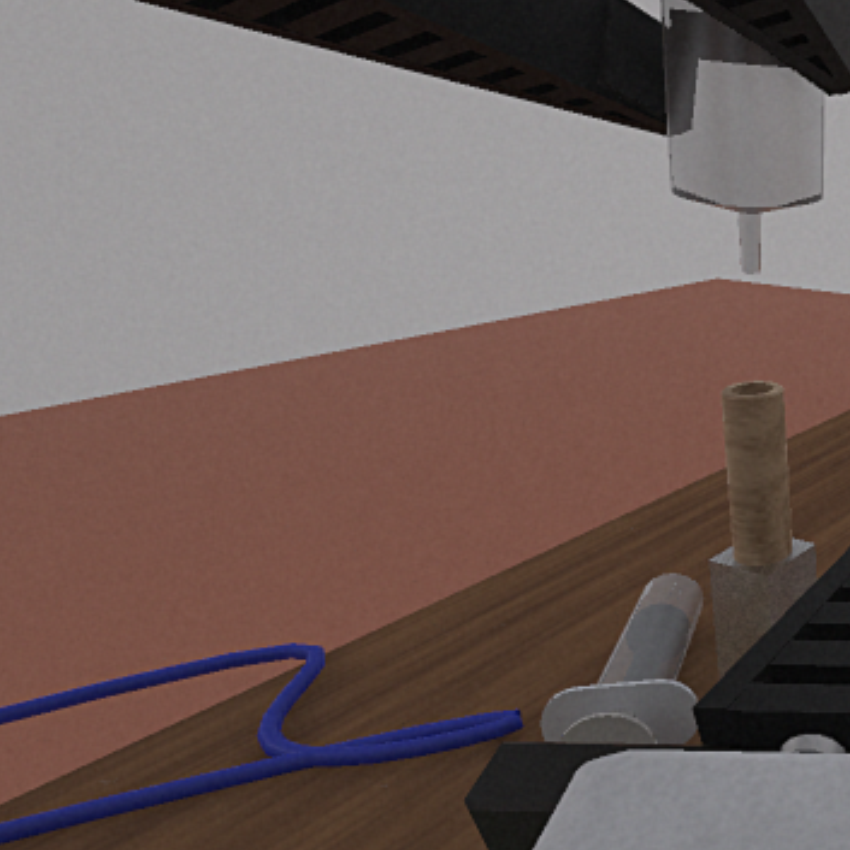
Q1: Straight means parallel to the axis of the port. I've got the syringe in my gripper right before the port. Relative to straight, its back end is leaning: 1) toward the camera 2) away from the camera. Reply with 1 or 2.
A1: 1
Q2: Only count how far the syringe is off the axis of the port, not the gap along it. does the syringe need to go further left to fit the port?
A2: yes
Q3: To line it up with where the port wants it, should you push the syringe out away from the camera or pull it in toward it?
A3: Push out
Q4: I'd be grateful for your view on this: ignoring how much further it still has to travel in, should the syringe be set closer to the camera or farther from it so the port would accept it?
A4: farther
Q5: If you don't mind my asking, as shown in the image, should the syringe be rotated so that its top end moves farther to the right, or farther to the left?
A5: Its top end should move 2° farther to the left.
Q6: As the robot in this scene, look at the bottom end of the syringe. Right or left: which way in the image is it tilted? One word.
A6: left
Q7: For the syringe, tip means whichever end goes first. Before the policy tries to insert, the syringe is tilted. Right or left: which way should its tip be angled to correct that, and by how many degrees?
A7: Right, 2 degrees
